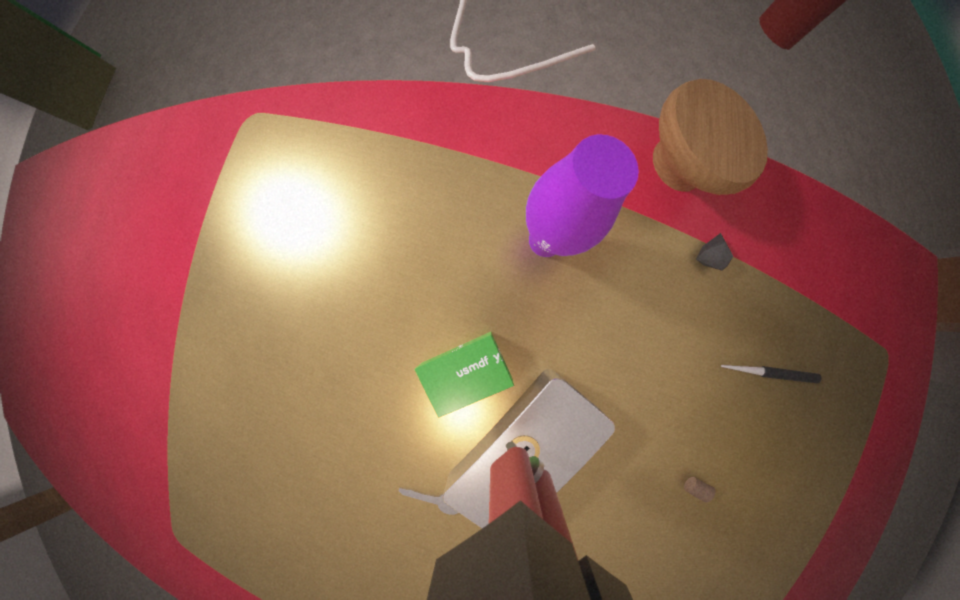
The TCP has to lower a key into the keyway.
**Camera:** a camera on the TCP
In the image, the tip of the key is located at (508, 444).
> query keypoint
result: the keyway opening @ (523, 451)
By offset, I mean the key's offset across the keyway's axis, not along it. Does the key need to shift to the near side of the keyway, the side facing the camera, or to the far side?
far
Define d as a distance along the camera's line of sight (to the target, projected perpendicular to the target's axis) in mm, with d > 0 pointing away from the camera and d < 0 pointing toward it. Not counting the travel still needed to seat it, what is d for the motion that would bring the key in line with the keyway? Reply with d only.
10.1
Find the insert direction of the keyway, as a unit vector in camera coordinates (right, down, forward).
[0.04, 0.01, 1.00]
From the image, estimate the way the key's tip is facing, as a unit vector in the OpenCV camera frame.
[-0.14, 0.02, 0.99]
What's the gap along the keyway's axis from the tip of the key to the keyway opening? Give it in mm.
10.6 mm
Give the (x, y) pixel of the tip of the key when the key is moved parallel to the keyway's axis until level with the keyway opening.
(507, 437)
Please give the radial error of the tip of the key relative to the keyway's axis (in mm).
12.8 mm
